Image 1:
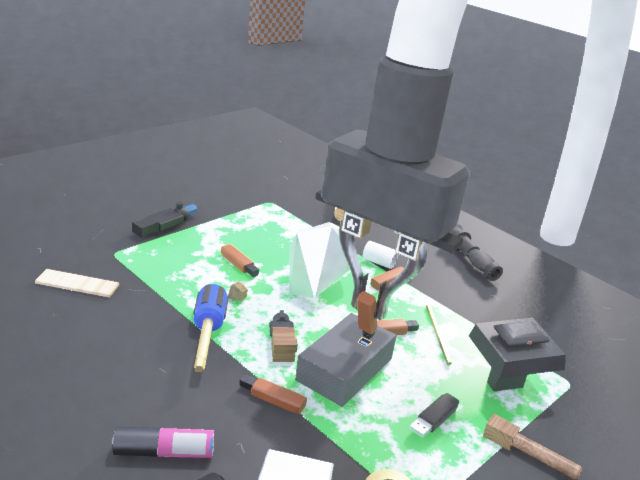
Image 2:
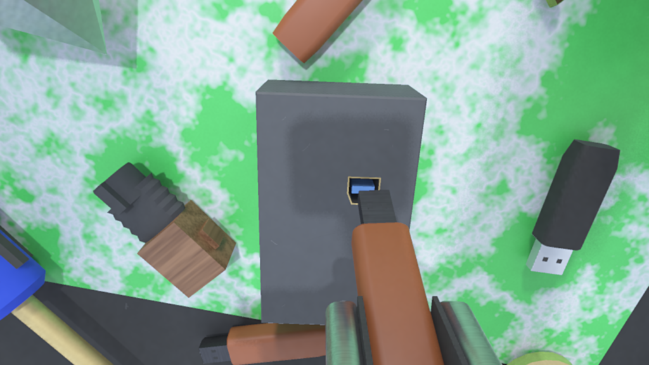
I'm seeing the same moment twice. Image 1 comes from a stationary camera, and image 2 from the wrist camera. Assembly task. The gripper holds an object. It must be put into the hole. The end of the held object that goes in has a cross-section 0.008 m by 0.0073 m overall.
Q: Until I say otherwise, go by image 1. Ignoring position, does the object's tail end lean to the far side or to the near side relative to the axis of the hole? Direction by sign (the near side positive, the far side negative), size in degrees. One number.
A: 23.2

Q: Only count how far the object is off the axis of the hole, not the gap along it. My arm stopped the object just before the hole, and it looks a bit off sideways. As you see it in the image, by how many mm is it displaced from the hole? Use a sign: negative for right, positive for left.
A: -1.9 mm
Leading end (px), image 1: (368, 334)
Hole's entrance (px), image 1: (364, 342)
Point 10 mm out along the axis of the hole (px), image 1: (366, 332)
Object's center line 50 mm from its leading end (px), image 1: (366, 300)
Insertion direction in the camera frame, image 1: [-0.11, 0.86, 0.50]
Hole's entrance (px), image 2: (363, 191)
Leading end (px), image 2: (372, 198)
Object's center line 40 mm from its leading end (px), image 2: (401, 349)
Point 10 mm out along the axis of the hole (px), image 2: (366, 205)
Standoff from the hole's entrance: 7.7 mm
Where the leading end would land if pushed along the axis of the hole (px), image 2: (369, 187)
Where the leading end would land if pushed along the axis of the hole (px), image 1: (366, 342)

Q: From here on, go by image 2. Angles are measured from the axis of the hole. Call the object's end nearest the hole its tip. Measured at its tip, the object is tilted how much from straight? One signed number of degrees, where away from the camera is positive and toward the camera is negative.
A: -23.8°
